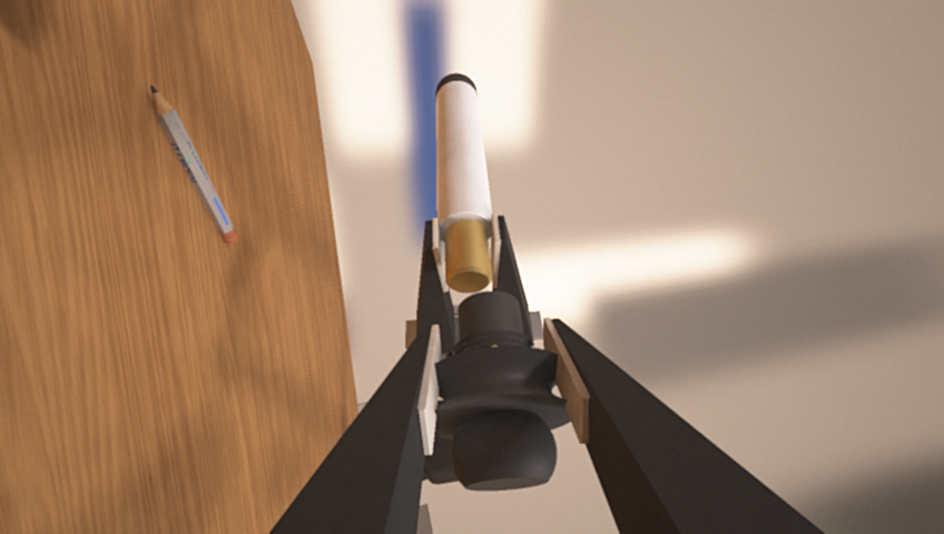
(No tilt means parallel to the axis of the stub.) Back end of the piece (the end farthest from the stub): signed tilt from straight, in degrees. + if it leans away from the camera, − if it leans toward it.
-2°

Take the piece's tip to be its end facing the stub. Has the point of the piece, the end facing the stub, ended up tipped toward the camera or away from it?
Away from it

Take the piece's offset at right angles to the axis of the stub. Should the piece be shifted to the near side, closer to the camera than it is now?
Yes

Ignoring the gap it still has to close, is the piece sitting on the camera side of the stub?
No

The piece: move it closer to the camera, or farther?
Closer

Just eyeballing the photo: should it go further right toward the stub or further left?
It should go further left.

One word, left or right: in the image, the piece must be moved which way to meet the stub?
left

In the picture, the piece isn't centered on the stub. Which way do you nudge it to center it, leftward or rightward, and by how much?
Leftward, 6 mm
